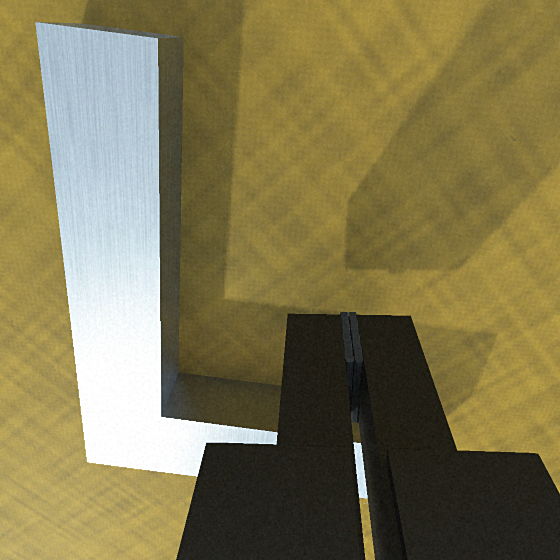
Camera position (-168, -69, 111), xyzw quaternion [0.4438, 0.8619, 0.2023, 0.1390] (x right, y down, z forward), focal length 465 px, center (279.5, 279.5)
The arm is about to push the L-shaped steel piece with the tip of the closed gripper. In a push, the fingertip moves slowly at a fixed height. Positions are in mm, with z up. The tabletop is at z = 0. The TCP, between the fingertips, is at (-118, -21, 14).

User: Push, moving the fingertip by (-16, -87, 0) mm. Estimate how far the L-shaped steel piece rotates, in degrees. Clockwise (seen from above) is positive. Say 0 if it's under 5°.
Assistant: -23

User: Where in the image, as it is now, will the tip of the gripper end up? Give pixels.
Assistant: (43, 64)
